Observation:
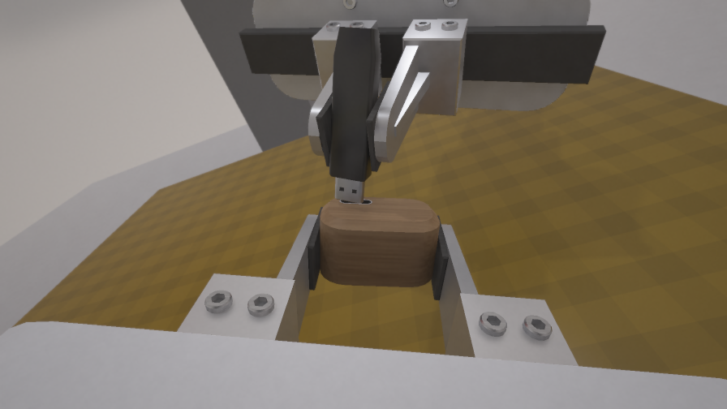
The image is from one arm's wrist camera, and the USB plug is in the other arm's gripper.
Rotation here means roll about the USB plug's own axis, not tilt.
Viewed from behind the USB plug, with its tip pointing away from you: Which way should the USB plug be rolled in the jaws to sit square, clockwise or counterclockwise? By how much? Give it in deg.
0°
